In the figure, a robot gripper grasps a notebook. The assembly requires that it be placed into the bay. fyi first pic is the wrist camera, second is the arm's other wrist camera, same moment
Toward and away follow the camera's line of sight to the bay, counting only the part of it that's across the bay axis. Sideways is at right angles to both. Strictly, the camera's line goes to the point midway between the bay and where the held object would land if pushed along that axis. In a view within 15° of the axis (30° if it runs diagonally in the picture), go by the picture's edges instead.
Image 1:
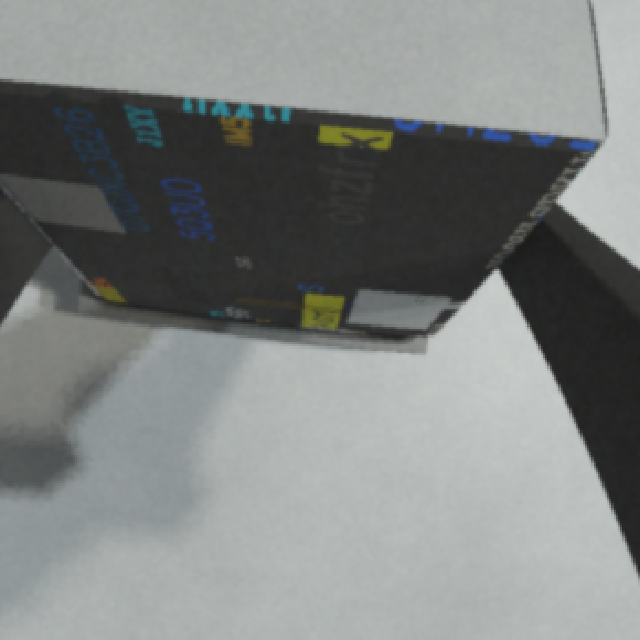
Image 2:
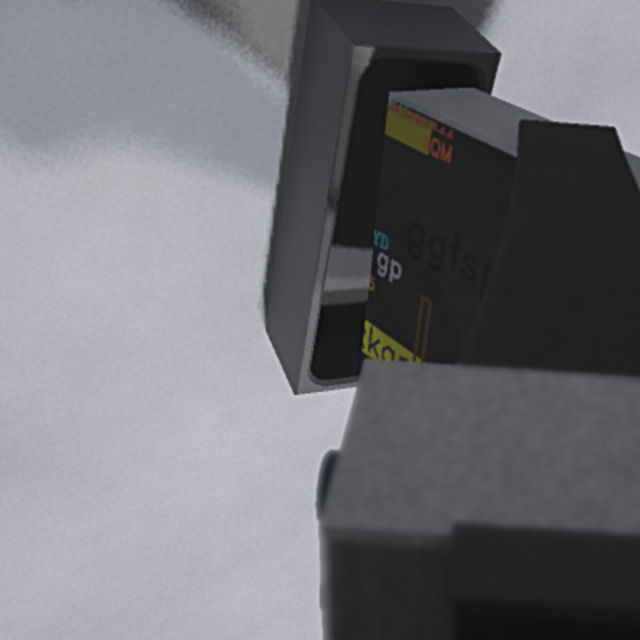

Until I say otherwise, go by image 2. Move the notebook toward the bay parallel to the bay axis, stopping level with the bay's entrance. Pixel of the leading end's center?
(389, 240)

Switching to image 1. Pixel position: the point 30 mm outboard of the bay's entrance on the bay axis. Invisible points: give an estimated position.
(279, 270)

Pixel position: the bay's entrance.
(263, 272)

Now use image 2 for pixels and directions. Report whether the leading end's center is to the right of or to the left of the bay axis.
left

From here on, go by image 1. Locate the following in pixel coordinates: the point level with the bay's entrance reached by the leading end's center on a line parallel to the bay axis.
(266, 274)

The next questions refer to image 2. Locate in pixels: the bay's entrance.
(391, 237)

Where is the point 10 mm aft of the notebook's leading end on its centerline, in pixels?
(441, 291)

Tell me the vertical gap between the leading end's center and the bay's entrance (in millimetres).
11.8

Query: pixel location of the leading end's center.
(410, 271)

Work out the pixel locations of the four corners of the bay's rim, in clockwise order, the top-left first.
(365, 59), (486, 67), (411, 372), (308, 385)

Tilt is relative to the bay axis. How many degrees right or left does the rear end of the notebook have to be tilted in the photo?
17.4° left.

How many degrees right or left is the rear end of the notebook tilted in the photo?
17.4° right.

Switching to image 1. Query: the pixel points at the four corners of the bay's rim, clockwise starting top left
(106, 194), (428, 240), (416, 342), (89, 301)

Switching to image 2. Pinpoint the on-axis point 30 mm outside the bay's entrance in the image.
(448, 323)

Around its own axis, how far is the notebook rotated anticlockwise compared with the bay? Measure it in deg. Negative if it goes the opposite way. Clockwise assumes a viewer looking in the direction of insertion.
-0.5

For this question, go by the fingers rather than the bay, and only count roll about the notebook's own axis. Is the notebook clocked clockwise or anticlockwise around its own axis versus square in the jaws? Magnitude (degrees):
6.6° clockwise

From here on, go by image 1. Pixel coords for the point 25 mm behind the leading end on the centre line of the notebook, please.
(269, 236)

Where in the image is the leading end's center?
(271, 274)
